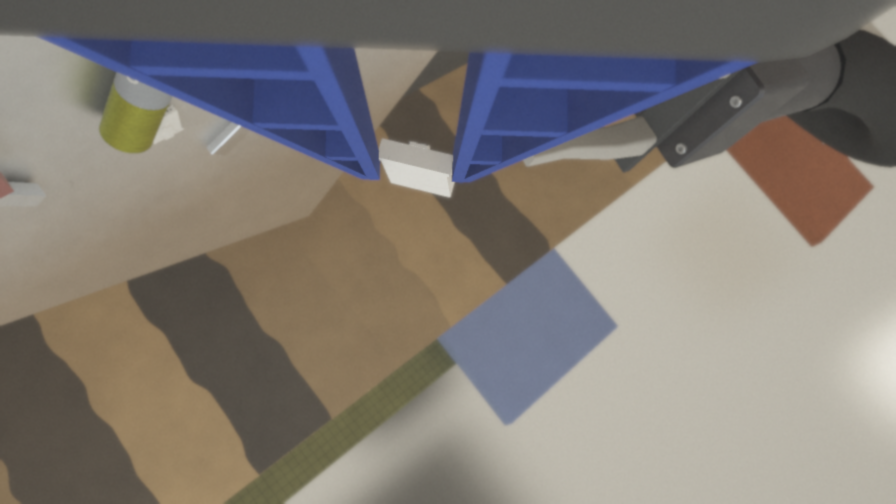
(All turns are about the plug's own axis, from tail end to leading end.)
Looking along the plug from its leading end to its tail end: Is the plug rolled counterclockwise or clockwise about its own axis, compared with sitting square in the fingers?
Counterclockwise

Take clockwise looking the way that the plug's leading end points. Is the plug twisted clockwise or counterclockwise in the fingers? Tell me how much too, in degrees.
14° clockwise

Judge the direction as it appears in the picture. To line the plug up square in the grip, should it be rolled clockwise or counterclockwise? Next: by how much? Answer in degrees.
14° counterclockwise
